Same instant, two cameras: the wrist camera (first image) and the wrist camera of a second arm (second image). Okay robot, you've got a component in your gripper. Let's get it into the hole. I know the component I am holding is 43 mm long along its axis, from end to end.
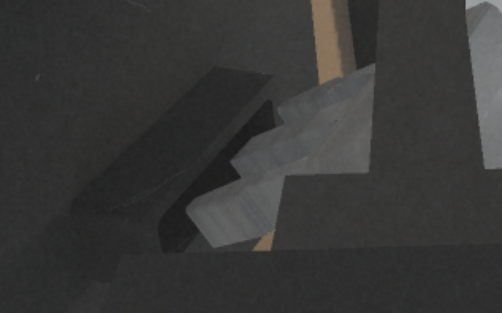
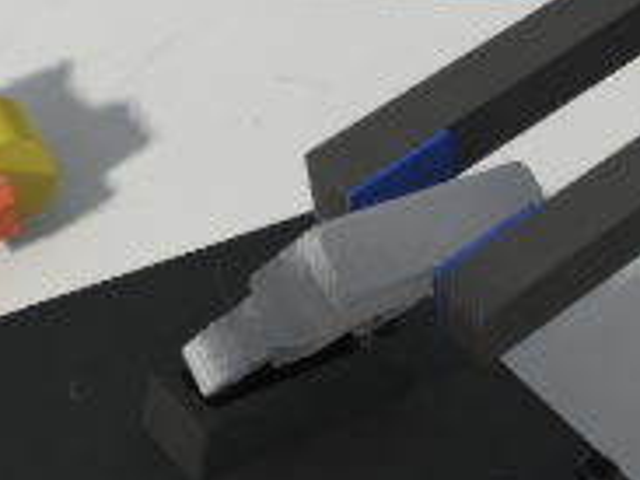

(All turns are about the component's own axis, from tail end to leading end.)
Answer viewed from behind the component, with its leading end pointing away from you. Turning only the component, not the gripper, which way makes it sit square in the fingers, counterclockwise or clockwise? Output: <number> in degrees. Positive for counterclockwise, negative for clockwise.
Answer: -2

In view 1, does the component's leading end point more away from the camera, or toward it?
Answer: away

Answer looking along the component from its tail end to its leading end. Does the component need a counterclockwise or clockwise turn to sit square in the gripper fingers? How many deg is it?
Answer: clockwise, 2°
